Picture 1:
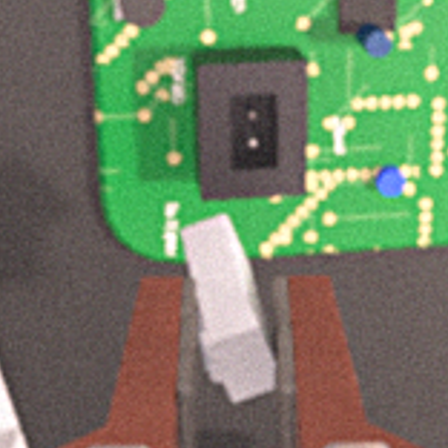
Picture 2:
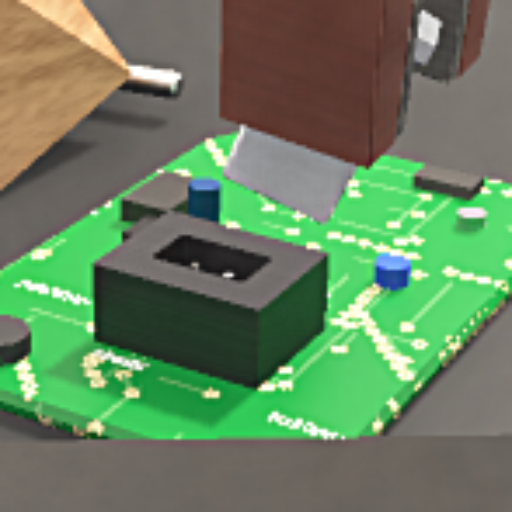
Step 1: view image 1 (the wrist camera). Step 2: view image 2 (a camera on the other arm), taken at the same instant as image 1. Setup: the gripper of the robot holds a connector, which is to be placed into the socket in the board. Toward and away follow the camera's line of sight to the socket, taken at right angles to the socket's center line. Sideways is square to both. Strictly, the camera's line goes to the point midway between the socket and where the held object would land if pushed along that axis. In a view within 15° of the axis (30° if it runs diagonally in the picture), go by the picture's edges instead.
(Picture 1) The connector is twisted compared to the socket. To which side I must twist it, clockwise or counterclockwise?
Clockwise
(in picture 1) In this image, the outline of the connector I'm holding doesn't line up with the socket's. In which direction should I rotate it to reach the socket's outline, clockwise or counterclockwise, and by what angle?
Clockwise, 20°.
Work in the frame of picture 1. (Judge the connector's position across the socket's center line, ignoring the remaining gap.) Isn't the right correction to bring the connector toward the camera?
Yes
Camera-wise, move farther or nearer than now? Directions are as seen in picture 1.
Nearer
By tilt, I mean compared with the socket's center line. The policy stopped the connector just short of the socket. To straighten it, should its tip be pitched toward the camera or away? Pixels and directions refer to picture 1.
Its tip should be pitched away from the camera.
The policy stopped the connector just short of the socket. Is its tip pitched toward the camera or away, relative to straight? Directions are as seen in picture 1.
Its tip is pitched toward the camera.
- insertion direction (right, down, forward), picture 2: [-0.03, 0.85, 0.53]
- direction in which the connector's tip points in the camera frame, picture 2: [-0.40, 0.70, 0.59]
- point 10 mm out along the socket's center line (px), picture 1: (264,152)
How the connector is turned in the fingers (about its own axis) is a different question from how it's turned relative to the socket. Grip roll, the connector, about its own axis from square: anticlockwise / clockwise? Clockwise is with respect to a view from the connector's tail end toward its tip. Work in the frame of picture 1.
anticlockwise
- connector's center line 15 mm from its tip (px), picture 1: (235,326)
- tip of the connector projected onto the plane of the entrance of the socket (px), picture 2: (274,313)
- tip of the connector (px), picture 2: (278,186)
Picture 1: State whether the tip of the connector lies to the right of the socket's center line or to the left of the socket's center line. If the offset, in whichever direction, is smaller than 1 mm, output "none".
left
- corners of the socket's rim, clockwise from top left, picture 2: (149,257), (182,233), (274,258), (243,283)
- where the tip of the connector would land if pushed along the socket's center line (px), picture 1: (203,211)
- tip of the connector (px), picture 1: (214,246)
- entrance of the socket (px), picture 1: (254,132)
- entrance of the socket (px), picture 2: (212,257)
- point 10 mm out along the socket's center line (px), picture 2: (213,173)
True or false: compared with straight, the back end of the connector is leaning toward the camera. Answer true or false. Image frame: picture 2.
true
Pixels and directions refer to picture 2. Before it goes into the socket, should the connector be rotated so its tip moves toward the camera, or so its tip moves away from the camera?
It should be rotated so its tip moves toward the camera.
